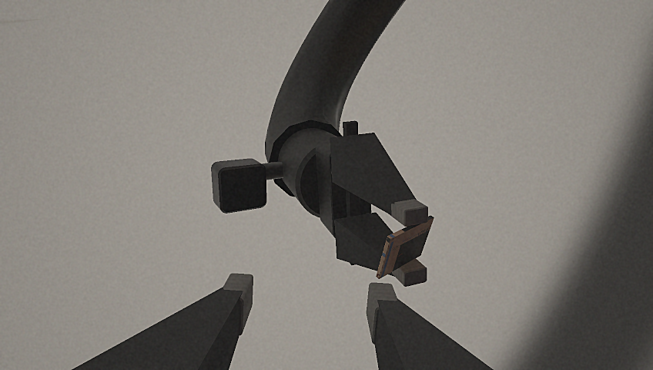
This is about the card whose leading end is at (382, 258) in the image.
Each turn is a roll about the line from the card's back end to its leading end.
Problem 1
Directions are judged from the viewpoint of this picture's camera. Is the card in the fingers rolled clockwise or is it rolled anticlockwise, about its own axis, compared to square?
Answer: clockwise
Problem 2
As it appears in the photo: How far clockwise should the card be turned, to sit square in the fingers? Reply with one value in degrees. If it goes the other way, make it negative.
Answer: -18
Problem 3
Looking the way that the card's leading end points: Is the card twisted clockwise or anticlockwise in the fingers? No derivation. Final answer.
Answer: anticlockwise
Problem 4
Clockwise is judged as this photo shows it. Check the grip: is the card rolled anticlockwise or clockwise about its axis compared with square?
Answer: clockwise
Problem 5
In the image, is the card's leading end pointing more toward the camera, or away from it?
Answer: toward
